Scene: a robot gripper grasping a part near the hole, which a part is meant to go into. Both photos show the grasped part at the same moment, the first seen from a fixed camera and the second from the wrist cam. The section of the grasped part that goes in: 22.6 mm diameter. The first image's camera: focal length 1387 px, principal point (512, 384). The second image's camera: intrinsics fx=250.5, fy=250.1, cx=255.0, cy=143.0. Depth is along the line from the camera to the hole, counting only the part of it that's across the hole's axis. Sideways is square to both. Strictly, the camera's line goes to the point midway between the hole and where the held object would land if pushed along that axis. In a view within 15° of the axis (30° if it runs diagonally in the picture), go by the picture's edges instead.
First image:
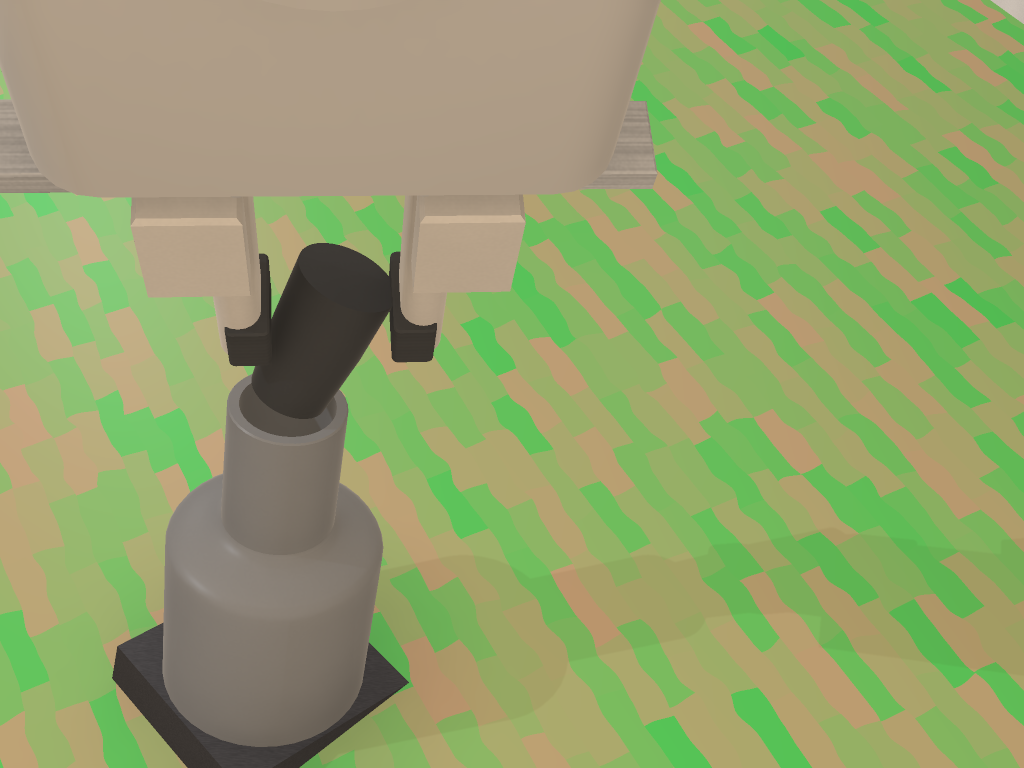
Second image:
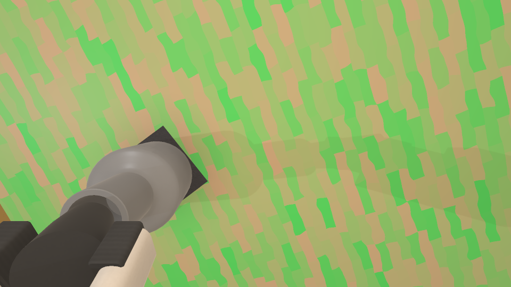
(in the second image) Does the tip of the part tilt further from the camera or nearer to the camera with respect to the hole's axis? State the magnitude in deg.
further, 14°
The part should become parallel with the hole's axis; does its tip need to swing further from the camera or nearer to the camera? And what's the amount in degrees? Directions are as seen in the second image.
nearer, 14°
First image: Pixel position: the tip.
(289, 390)
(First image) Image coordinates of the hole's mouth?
(288, 404)
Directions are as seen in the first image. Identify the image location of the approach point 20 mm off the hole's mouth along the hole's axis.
(294, 338)
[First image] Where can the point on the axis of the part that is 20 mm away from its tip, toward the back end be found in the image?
(321, 329)
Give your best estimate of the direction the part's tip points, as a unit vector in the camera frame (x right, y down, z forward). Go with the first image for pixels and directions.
[-0.46, 0.72, 0.53]
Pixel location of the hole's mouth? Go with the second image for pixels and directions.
(94, 221)
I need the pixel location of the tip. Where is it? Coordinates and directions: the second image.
(88, 224)
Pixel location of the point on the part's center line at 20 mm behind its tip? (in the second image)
(76, 245)
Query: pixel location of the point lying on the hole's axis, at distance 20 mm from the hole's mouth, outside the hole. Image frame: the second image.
(64, 242)
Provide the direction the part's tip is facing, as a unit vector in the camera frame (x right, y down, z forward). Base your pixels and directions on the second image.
[-0.40, -0.08, 0.91]
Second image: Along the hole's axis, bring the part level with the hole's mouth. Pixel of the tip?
(93, 220)
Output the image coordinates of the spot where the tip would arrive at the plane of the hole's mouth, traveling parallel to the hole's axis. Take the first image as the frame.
(287, 404)
